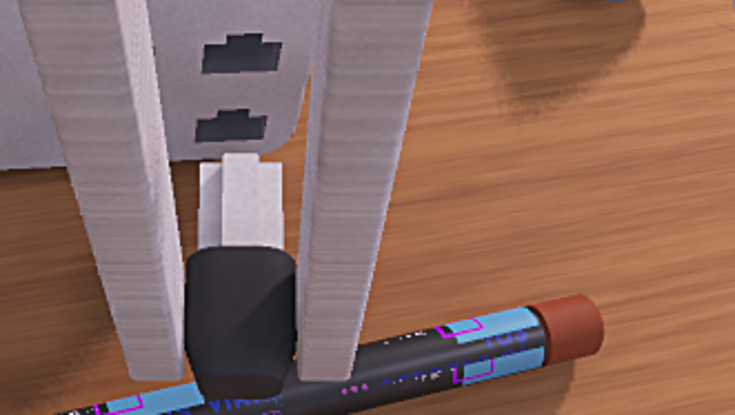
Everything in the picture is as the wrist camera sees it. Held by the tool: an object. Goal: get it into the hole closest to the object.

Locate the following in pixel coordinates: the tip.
(241, 174)

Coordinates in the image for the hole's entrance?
(241, 58)

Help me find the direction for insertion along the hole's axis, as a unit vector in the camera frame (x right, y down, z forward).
[-0.13, -0.91, 0.40]

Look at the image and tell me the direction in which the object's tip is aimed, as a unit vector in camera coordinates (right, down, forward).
[0.00, -0.92, 0.40]

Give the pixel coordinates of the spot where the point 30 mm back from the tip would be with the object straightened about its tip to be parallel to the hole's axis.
(269, 364)

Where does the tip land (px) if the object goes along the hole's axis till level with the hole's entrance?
(223, 53)

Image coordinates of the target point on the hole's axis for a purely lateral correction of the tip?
(259, 177)

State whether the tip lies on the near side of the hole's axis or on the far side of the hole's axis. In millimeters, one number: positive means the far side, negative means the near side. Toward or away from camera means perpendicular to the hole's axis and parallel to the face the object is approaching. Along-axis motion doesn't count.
-2

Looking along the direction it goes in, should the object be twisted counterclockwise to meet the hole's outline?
No.
